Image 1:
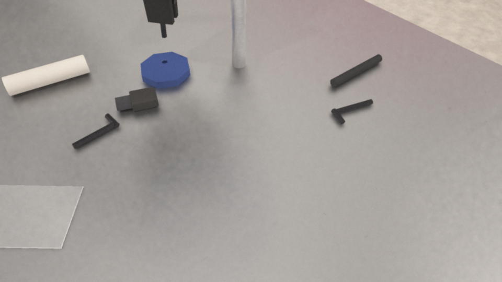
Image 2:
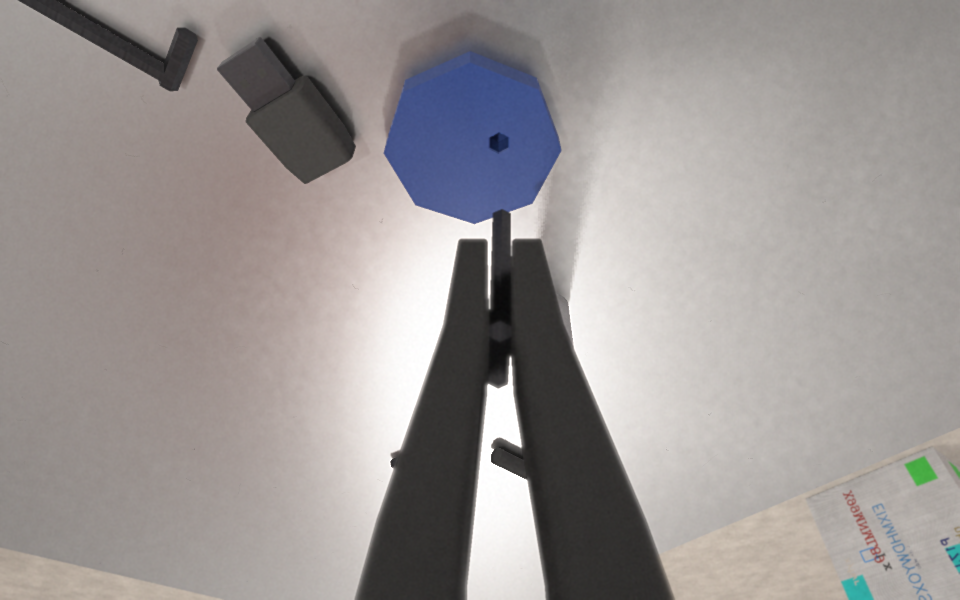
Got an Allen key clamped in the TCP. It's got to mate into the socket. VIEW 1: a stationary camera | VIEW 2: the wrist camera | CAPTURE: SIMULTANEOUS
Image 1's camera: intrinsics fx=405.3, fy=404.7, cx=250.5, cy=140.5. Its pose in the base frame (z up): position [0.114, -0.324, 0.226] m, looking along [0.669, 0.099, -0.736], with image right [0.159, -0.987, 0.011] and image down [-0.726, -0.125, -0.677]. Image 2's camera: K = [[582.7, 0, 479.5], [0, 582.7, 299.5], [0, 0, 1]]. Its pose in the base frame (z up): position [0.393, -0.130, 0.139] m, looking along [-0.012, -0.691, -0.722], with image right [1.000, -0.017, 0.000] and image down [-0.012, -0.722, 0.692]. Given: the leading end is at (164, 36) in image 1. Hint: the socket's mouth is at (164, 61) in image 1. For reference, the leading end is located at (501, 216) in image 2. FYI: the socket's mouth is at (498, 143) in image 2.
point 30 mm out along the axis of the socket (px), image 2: (502, 213)
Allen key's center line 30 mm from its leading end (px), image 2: (500, 318)
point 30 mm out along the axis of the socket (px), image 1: (159, 32)
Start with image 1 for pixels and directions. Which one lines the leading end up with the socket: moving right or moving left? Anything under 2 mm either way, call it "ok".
left
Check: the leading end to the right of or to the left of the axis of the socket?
right
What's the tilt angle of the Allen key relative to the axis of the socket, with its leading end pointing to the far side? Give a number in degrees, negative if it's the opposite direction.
3.2
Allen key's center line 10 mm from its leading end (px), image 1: (163, 26)
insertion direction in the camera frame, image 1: [-0.01, 0.68, 0.74]
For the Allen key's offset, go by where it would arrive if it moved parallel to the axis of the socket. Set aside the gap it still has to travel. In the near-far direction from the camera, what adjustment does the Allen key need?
Move it farther from the camera.
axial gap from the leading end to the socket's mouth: 26 mm
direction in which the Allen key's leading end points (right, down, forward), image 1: [-0.06, 0.64, 0.76]
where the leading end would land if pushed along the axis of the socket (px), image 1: (168, 62)
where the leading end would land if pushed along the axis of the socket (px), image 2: (499, 156)
